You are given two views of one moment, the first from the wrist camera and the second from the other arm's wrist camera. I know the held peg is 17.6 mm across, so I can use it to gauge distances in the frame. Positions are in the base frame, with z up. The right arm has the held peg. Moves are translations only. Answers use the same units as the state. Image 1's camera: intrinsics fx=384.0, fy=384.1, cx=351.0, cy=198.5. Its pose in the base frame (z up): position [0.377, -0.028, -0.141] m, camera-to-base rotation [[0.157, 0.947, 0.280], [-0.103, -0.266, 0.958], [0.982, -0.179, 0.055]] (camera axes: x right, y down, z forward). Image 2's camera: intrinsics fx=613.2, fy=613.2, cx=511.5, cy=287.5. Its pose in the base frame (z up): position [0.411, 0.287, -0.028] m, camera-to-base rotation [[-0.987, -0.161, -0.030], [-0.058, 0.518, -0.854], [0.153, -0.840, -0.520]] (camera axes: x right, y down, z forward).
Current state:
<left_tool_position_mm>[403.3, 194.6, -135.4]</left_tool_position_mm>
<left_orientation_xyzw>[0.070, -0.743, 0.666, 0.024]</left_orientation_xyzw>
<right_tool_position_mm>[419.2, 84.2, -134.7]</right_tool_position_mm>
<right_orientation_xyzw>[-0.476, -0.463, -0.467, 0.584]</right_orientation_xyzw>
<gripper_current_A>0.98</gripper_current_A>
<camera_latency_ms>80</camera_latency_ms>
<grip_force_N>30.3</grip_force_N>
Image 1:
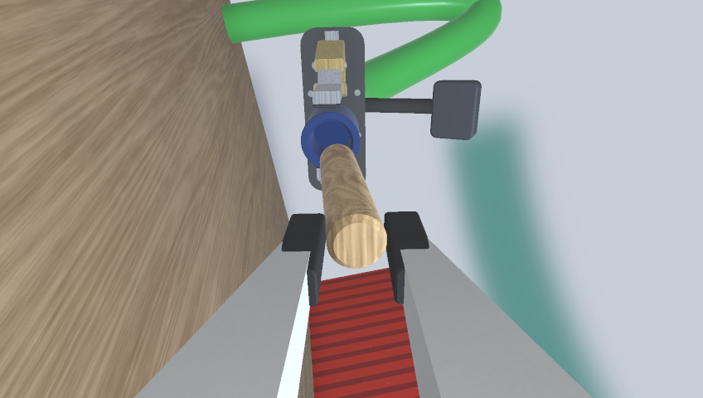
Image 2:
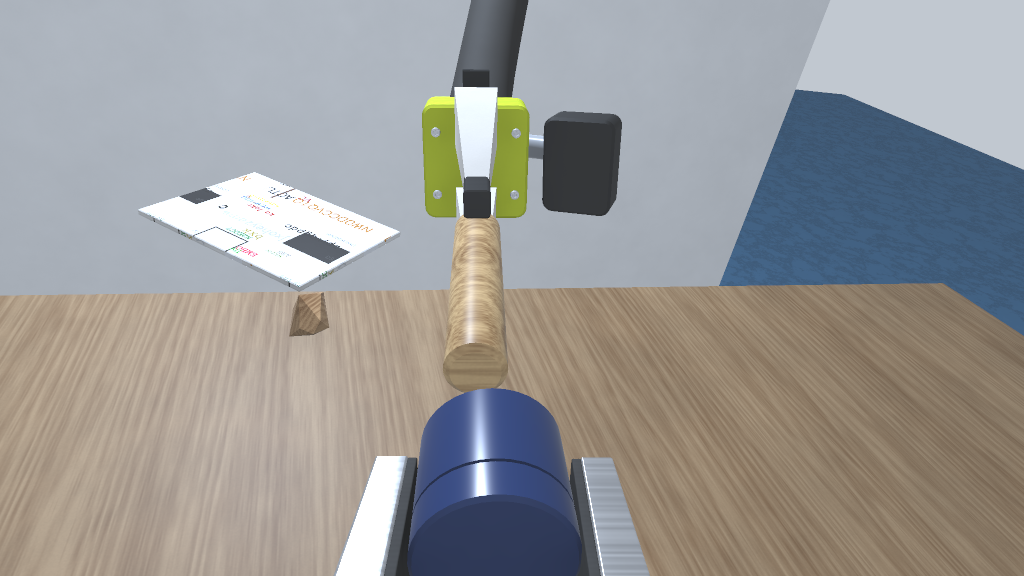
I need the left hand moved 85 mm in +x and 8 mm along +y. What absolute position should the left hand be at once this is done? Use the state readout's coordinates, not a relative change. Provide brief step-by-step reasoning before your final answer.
Now at [403.3, 194.6, -135.4]
Move by [85.0, 8.0, 0.0]
x: 403.3 + 85.0 = 488.3
y: 194.6 + 8.0 = 202.6
z: -135.4 + 0.0 = -135.4
=> [488.3, 202.6, -135.4]
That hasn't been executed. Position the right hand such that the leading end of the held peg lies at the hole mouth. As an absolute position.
[412.7, 107.6, -135.9]
